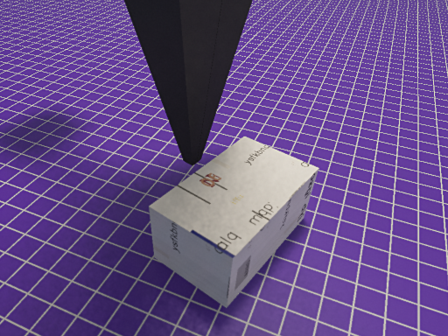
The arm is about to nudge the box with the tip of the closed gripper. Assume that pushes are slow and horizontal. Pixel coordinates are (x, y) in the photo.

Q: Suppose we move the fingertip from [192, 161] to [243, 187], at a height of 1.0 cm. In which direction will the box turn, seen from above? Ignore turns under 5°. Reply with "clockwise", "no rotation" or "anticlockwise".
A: clockwise
